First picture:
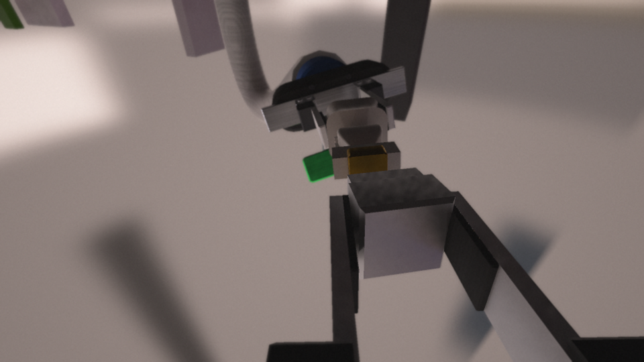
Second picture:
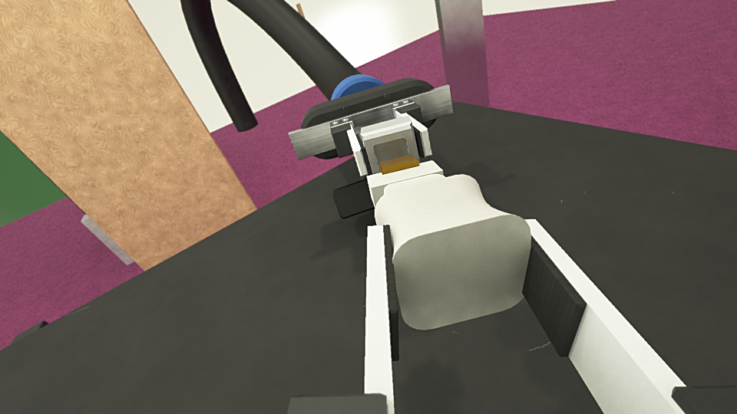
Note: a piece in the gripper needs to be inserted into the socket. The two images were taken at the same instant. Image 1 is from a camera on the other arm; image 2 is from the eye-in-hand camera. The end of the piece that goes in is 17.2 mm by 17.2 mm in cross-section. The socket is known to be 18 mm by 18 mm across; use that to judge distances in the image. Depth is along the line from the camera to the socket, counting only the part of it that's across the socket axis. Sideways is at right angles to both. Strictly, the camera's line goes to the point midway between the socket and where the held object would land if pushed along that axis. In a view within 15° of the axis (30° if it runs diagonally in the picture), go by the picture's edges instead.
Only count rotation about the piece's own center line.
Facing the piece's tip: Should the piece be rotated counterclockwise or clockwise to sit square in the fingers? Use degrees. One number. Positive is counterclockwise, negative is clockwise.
8
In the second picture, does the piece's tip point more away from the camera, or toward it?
away
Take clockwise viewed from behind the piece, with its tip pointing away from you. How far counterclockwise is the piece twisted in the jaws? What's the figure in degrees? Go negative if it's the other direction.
8
